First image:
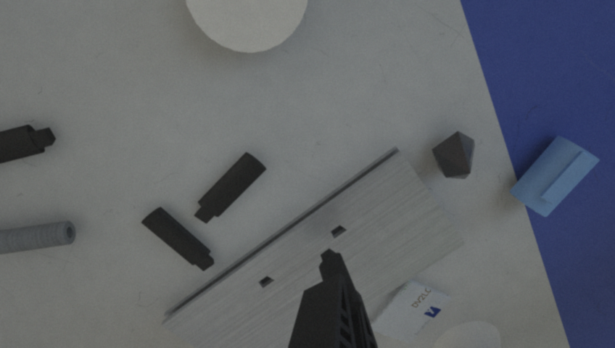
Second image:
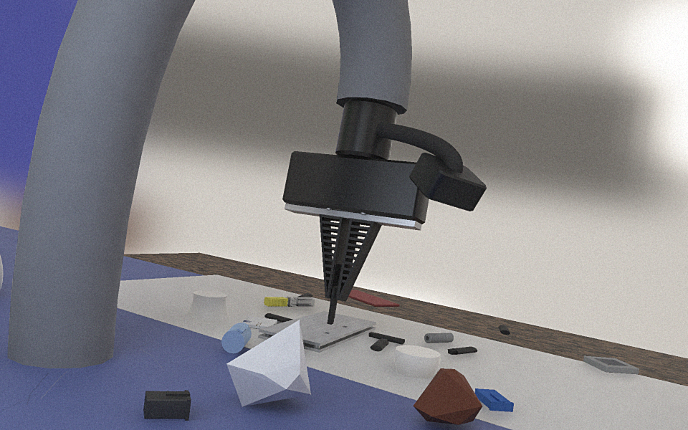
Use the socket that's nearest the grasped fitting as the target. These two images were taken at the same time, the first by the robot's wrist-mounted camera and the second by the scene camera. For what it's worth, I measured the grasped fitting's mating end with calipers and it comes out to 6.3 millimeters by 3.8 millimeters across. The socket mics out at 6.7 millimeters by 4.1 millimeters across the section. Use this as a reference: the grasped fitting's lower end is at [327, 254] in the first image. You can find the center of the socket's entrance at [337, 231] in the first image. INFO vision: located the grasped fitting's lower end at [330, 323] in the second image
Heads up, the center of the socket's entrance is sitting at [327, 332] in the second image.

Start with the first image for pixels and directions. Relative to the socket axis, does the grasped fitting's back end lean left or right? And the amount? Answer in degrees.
3° right

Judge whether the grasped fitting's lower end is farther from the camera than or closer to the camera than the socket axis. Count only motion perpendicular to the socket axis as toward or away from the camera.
farther

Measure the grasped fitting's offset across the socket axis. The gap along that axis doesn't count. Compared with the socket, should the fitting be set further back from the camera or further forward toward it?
Further forward

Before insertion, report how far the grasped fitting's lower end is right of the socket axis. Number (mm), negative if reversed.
-7

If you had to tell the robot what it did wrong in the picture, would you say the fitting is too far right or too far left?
I'd say it's too far left.
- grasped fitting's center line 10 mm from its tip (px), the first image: [332, 268]
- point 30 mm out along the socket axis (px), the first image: [355, 280]
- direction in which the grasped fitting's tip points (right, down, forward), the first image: [-0.15, -0.37, 0.92]
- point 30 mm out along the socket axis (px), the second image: [331, 299]
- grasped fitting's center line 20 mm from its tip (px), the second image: [333, 302]
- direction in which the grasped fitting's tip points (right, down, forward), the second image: [-0.15, 0.98, 0.12]
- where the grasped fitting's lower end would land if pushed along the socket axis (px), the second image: [329, 331]
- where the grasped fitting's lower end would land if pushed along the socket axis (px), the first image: [324, 243]
